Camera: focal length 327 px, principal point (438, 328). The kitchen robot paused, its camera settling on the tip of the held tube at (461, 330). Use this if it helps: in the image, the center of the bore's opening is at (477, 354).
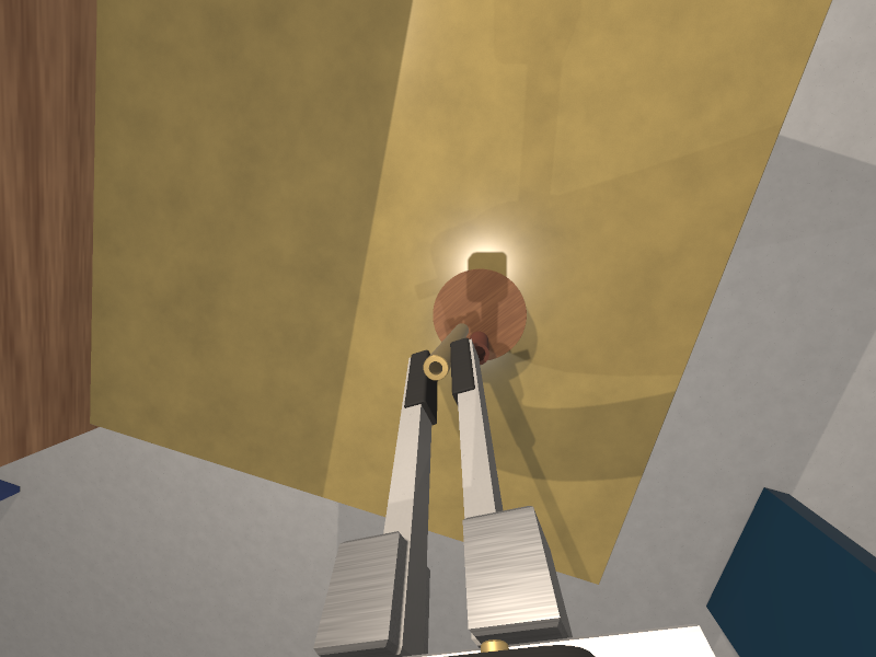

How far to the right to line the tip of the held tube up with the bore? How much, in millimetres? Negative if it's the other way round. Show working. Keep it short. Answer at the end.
Tip at (461, 330), bore at (477, 354)
Gap along the axis ≈ 11.4 mm
Pushed straight in, it lands at (462, 328)
Its miss has a component of 15.3 px to the left
Scale that way ≈ 1.12 px/mm
Offset = 15.3 / 1.12 = 13.7 mm
=> 13.7
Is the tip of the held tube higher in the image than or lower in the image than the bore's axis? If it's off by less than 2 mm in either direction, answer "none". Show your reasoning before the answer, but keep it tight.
Tip at (461, 330), bore at (477, 354)
Gap along the axis ≈ 11.4 mm
Pushed straight in, it lands at (462, 328)
Its miss has a component of 25.8 px toward the top of the picture
Scale that way ≈ 1.09 px/mm
Offset = 25.8 / 1.09 = 23.7 mm
=> higher
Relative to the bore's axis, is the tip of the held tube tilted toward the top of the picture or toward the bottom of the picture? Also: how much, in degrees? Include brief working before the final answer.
Tip at (461, 330)
50 mm back along its center line: (455, 339)
If it were straight, that would be at (457, 342)
The difference has a component of 2.9 px toward the top of the picture
At about 1.38 px/mm, that's 2.9 / 1.38 = 2.1 mm
Its tail end leans asin(2.1 / 50) = 2° that way, so its tip points toward the bottom of the picture
=> 2° down
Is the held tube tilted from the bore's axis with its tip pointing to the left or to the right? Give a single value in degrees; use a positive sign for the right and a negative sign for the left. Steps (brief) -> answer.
Tip at (461, 330)
50 mm back along its center line: (455, 339)
If it were straight, that would be at (457, 342)
The difference has a component of 1.6 px to the left
At about 1.41 px/mm, that's 1.6 / 1.41 = 1.1 mm
Its tail end leans asin(1.1 / 50) = 1° that way, so its tip points to the right
=> 1
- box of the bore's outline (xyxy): [469, 346, 485, 361]
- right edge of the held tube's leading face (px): (468, 330)
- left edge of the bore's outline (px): (469, 354)
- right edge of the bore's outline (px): (485, 354)
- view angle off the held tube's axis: 9°
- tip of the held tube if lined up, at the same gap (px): (477, 357)
